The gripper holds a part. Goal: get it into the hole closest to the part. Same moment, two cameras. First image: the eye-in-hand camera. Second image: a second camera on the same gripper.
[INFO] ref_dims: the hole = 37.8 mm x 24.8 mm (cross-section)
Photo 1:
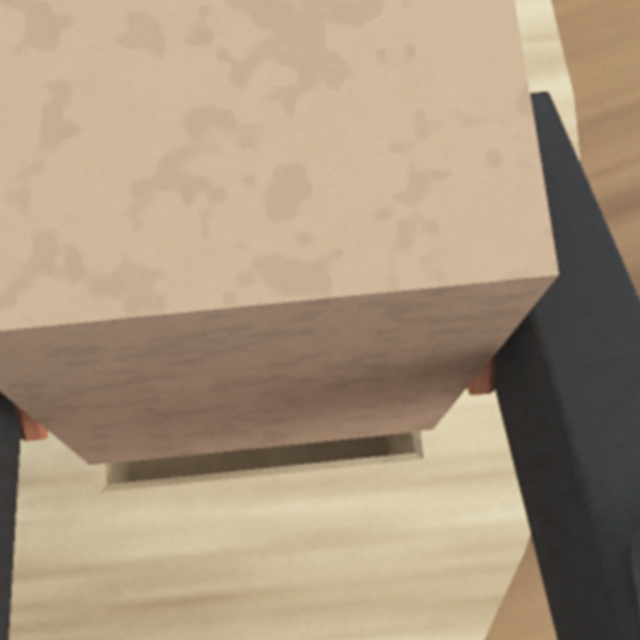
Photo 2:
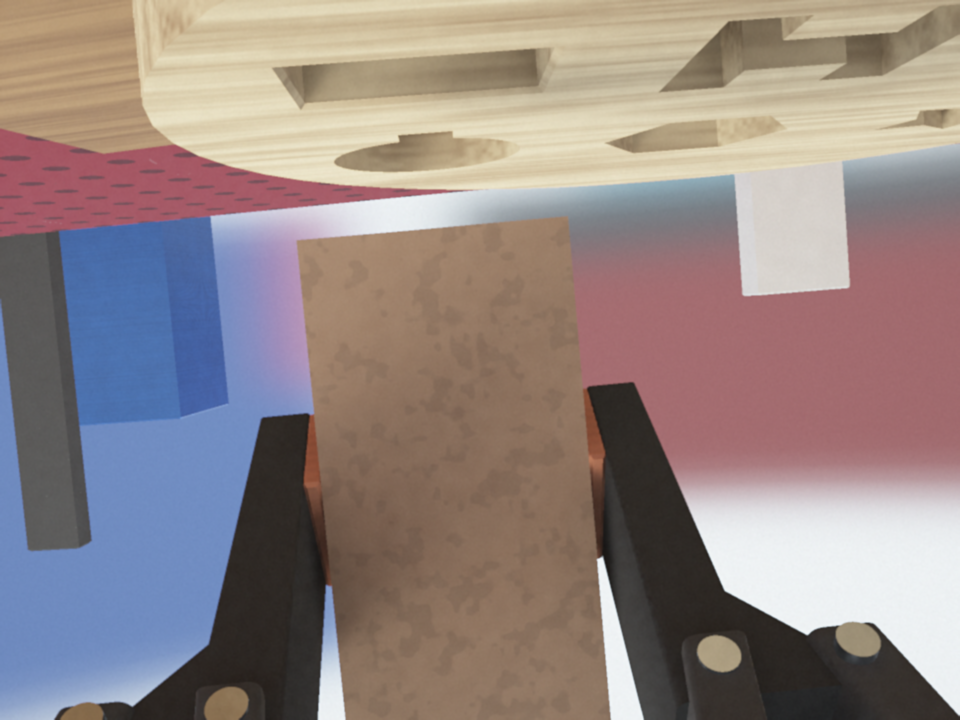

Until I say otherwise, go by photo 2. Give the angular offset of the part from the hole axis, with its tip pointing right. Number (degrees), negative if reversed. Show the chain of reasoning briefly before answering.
Tip at (433, 235)
50 mm back along its center line: (464, 563)
If it were straight, that would be at (461, 564)
The difference has a component of 3.0 px right
At about 6.56 px/mm, that's 3.0 / 6.56 = 0.5 mm
Its back end leans asin(0.5 / 50) = 1° that way, so its tip points left
Answer: -1
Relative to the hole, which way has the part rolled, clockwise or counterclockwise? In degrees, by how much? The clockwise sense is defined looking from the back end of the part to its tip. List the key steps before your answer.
Across its tip, its midline runs from (308, 246) to (557, 224)
Matched to the hole, that would run from (308, 246) to (557, 224)
So it's rolled about 0°
Answer: 0°
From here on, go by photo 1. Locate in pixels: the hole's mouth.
(252, 365)
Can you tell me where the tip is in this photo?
(251, 335)
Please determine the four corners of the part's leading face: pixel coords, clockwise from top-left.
(76, 244), (405, 212), (433, 430), (89, 465)
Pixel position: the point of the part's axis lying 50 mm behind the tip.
(241, 231)
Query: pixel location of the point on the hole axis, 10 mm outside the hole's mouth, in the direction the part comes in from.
(251, 352)
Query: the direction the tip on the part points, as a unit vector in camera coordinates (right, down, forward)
[0.00, 0.33, 0.94]
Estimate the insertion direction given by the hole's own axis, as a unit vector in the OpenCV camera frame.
[-0.01, 0.34, 0.94]
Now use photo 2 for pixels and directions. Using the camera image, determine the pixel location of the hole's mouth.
(421, 81)
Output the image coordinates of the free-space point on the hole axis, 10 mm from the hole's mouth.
(426, 149)
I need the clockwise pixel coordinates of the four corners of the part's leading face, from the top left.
(296, 240), (568, 216), (547, 231), (319, 251)
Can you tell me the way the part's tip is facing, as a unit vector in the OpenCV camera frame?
[-0.09, -0.99, -0.05]
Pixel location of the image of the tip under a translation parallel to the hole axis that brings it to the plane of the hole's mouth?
(420, 81)
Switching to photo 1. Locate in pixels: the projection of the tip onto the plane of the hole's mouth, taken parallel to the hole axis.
(252, 366)
